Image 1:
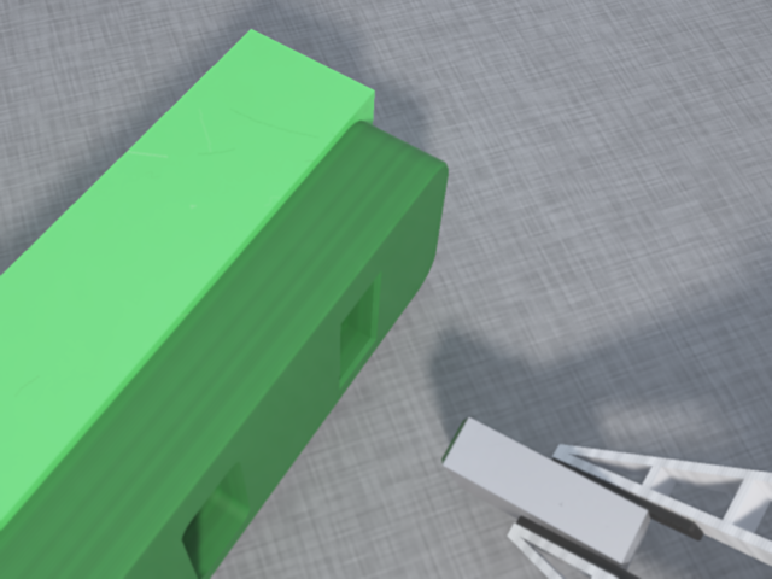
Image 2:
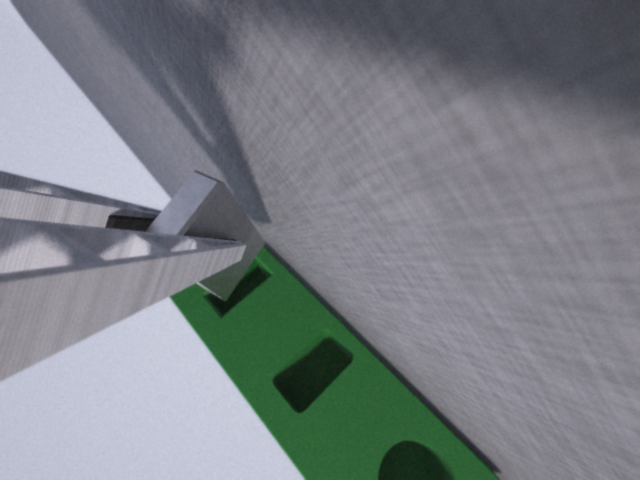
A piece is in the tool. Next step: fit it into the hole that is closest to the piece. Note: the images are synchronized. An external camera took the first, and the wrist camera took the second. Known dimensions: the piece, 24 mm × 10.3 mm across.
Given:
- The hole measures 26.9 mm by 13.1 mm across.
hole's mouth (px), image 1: x=359, y=332
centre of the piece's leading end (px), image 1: x=459, y=451
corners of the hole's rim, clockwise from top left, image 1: x=379, y=275, x=374, y=340, x=342, y=384, x=343, y=323
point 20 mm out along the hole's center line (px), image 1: x=442, y=379
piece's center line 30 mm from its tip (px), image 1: x=598, y=526
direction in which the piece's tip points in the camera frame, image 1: [-0.84, -0.41, 0.34]
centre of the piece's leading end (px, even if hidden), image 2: x=235, y=265
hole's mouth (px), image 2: x=238, y=284
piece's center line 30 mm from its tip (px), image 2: x=194, y=224
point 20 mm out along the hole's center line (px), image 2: x=223, y=263
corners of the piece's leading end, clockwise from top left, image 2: x=244, y=235, x=262, y=244, x=226, y=298, x=208, y=287
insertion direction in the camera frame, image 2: [0.08, 0.51, 0.85]
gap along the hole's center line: 31 mm
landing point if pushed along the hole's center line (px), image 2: x=256, y=298
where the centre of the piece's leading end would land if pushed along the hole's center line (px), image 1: x=330, y=375
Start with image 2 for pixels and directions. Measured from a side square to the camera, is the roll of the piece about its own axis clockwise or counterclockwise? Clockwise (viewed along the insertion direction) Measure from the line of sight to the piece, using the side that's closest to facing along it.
counterclockwise
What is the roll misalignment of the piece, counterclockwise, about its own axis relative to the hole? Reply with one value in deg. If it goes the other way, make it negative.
+16
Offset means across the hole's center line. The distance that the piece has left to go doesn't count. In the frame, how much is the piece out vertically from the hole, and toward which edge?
7 mm, toward the bottom edge
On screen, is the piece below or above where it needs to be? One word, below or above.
below
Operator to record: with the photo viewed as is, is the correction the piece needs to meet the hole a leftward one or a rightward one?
Leftward
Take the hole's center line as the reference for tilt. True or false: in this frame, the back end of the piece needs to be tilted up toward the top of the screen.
True
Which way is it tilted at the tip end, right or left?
right
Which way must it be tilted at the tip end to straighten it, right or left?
left
